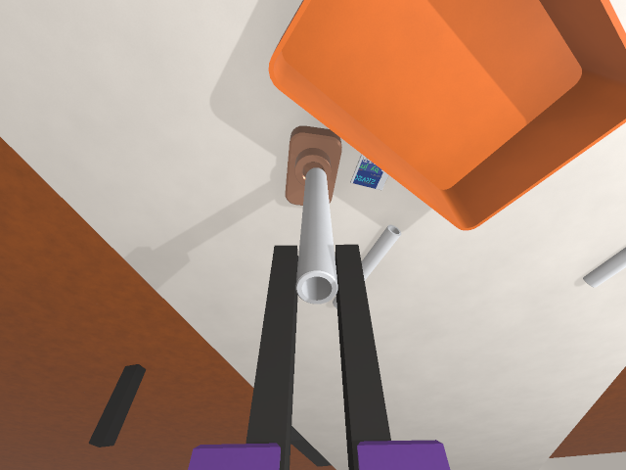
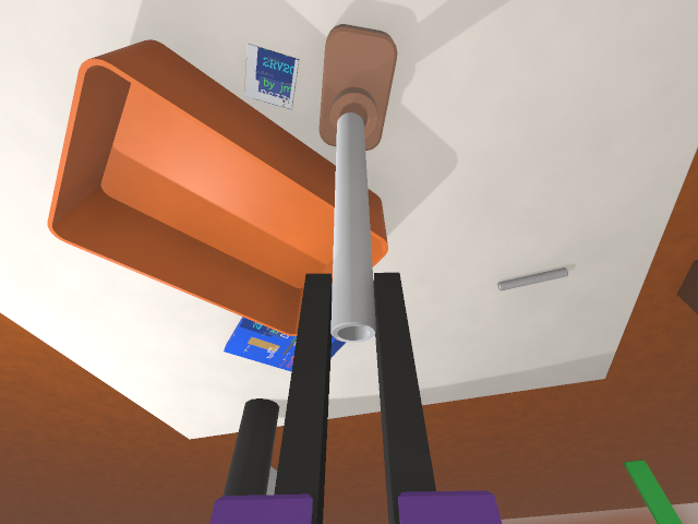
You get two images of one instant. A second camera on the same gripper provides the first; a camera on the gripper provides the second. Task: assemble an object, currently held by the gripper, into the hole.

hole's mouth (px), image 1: [313, 172]
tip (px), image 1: [316, 178]
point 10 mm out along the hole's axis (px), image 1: [313, 179]
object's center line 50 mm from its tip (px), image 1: [316, 205]
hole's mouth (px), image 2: [354, 118]
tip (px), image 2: [350, 125]
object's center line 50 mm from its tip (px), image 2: [351, 185]
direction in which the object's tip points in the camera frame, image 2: [-0.02, -0.80, 0.60]
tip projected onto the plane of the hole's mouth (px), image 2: [350, 120]
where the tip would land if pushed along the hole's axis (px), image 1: [316, 171]
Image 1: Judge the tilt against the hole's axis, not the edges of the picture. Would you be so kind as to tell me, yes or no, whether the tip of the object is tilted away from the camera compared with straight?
Yes
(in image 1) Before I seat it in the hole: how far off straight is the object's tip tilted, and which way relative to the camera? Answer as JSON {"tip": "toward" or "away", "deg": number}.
{"tip": "away", "deg": 12}
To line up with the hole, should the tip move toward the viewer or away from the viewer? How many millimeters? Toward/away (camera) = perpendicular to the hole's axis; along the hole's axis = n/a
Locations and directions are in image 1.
away, 0.7 mm
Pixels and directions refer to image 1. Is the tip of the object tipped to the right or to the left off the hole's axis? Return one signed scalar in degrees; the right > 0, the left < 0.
0
